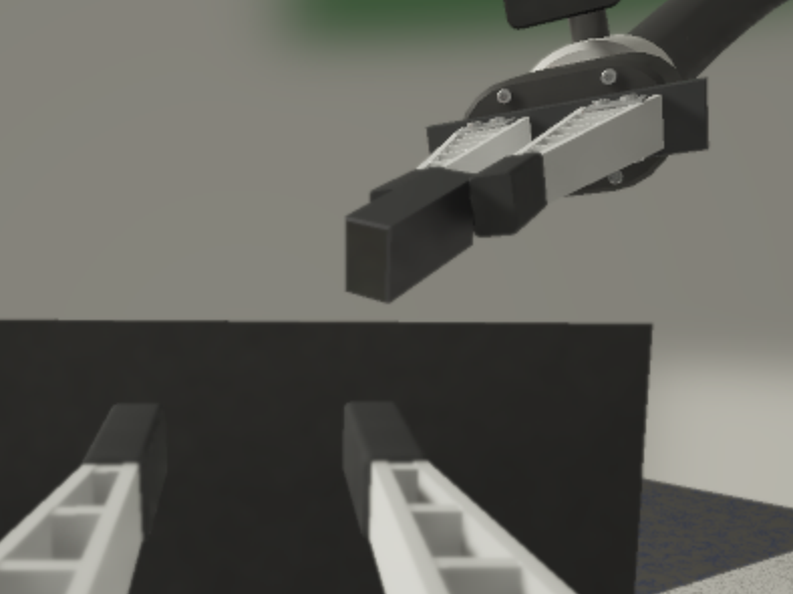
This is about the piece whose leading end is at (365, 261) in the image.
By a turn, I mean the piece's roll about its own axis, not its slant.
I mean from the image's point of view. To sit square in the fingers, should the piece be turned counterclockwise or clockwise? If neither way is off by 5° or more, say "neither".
counterclockwise
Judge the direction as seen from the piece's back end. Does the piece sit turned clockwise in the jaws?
no
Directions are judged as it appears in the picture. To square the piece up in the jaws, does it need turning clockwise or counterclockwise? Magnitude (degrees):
14° counterclockwise
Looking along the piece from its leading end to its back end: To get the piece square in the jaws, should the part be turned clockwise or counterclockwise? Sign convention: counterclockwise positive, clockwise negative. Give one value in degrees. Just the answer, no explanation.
+14
